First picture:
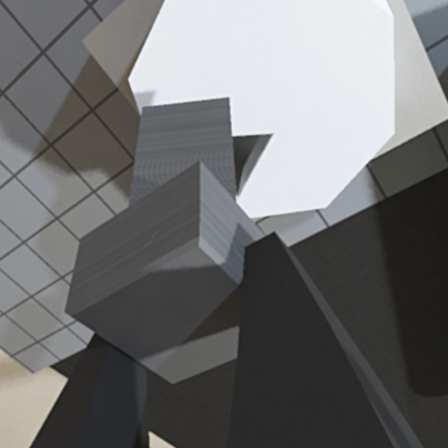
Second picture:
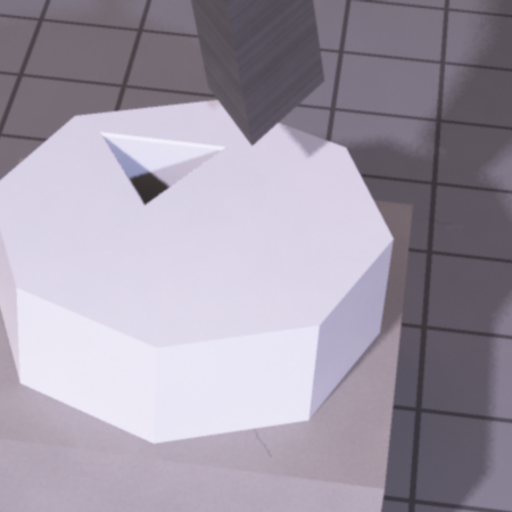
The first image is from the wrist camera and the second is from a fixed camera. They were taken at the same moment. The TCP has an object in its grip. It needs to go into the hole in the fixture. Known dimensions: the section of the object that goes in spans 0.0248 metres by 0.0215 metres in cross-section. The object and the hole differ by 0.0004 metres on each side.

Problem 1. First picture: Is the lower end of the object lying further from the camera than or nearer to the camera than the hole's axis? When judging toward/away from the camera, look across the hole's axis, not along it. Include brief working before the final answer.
The first picture: tip at [189, 122], hole at [233, 158]
The second picture: tip at [262, 108], hole at [156, 161]
Let g be the gap along the axis, d the offset away from the first picture's camera, and s the offset to the right in the first picture
s ≈ -16.7 mm
In the first picture it looks -6.6 mm out along the axis: 0.44 g + 0.89 d + 0.09 s = -6.6
In the second picture it looks 11.4 mm out along the axis: 0.81 g + 0.52 d - 0.28 s = 11.4
Solving: g = 17.5 mm, d = -14.4 mm
Answer: nearer
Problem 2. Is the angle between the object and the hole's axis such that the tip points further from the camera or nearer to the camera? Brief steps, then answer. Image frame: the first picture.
If it were straight, the object would be seen about 24° from end-on
It's seen about 30° from end-on
Its rear end leans 30 - 24 = 6° further from the camera, so its tip points nearer to the camera
Answer: nearer
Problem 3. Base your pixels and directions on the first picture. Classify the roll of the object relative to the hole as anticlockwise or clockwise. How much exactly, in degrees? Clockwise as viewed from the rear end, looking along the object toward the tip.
1 degree clockwise
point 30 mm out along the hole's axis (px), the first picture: [223, 203]
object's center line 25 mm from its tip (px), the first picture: [187, 174]
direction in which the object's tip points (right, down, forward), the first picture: [0.00, -0.78, 0.62]
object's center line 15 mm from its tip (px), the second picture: [251, 47]
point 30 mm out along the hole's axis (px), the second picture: [160, 40]
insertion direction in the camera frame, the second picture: [-0.04, 0.71, 0.70]
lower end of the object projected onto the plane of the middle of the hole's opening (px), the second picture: [257, 177]
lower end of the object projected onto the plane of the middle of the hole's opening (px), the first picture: [198, 101]
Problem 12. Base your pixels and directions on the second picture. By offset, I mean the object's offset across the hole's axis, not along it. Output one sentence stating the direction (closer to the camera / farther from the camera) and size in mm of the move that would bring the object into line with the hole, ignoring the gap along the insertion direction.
Move it 3.8 mm farther from the camera.
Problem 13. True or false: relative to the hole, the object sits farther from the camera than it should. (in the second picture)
False
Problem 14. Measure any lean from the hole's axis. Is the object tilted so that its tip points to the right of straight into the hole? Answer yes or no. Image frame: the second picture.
yes
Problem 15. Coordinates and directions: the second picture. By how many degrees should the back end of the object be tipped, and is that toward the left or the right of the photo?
12°, toward the right.
